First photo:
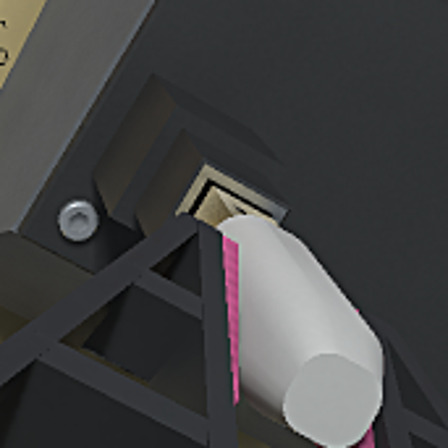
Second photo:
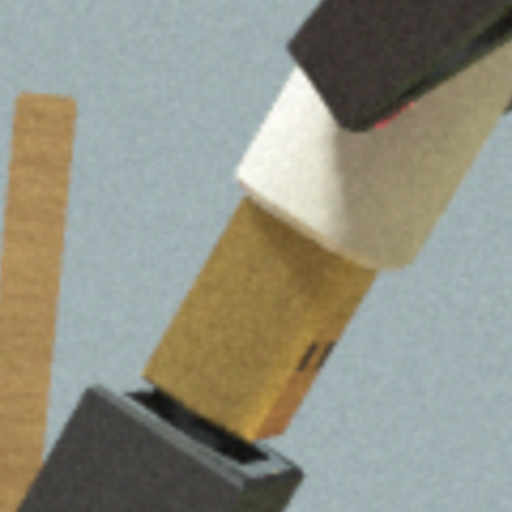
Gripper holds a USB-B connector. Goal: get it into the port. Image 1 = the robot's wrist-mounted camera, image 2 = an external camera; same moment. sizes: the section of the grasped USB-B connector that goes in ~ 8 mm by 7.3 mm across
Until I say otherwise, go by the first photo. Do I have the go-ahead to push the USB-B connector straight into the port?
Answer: Yes. It's lined up and straight, so slide it straight in.
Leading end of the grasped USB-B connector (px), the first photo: (225, 231)
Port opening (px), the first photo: (222, 227)
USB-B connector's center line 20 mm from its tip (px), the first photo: (269, 301)
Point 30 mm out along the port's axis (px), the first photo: (293, 338)
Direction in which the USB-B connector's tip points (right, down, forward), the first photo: [-0.20, -0.06, 0.98]
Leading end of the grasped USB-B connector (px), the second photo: (213, 408)
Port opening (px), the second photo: (201, 426)
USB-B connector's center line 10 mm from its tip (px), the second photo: (302, 256)
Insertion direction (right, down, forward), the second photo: [-0.46, 0.80, 0.37]
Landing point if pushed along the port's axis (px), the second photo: (202, 426)
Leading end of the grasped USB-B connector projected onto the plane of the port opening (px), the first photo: (223, 228)
